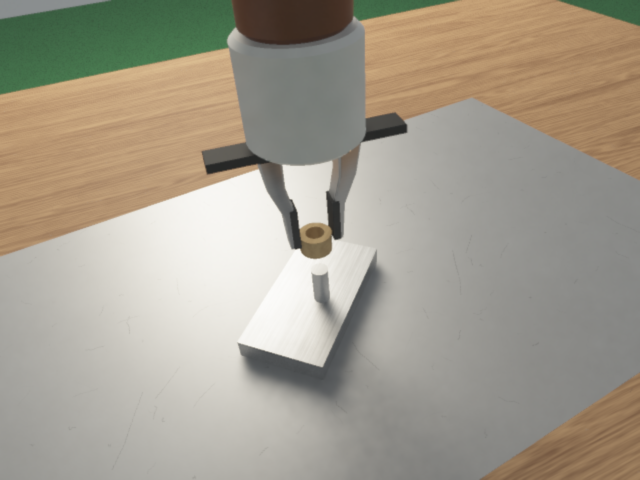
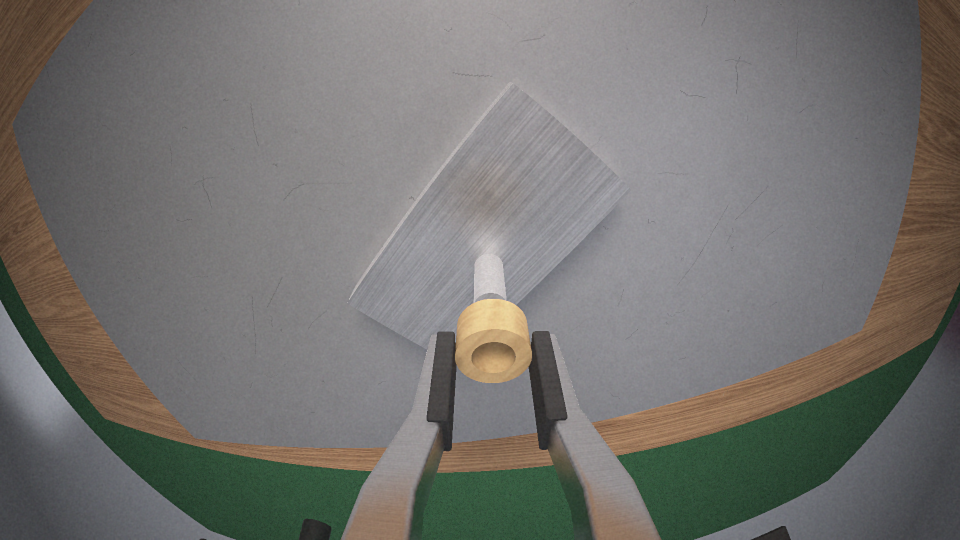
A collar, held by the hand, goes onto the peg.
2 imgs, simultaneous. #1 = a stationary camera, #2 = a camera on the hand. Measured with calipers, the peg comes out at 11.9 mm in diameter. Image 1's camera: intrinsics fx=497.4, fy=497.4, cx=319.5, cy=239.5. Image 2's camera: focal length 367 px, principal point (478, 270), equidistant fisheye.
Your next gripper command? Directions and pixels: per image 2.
Move the collar 3.9 mm farther from the camera. Then slide it straight on.
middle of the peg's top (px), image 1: (319, 269)
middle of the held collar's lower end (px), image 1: (316, 248)
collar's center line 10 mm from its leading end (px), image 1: (315, 237)
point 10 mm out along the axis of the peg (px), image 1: (318, 258)
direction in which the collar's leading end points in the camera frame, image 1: [0.07, 0.76, 0.64]
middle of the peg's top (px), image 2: (490, 306)
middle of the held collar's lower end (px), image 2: (492, 326)
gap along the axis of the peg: 15.4 mm
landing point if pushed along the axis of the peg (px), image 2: (490, 297)
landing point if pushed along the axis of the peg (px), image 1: (317, 265)
